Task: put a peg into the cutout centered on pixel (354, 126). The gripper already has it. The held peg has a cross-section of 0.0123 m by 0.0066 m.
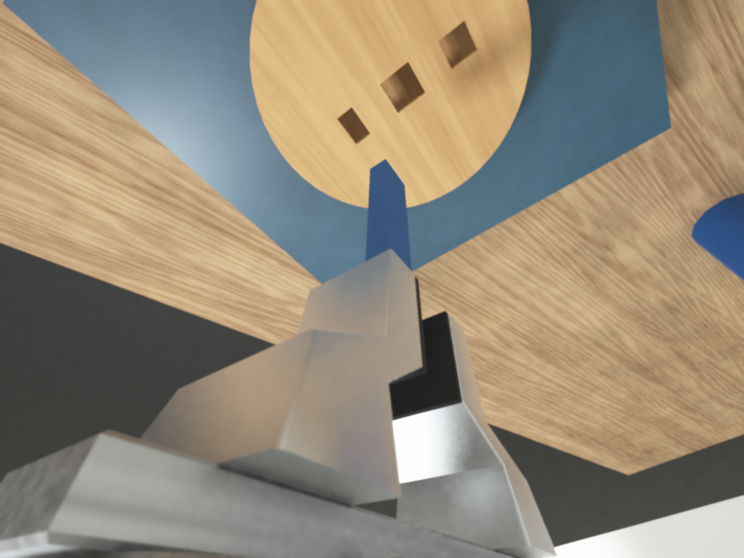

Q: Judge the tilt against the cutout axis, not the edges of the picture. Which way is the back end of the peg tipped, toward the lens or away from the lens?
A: Away from the lens
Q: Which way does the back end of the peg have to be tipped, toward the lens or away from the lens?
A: Toward the lens
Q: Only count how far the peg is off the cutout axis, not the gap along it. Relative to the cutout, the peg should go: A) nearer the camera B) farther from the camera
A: A
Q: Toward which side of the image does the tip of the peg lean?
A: Right
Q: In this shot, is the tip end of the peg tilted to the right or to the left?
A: It's tilted to the right.
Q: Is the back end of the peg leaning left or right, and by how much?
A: Left, 4°
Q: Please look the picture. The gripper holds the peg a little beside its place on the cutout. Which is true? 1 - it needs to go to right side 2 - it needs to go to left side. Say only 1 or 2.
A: 2
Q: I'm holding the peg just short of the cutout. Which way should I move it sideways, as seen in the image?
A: Left.
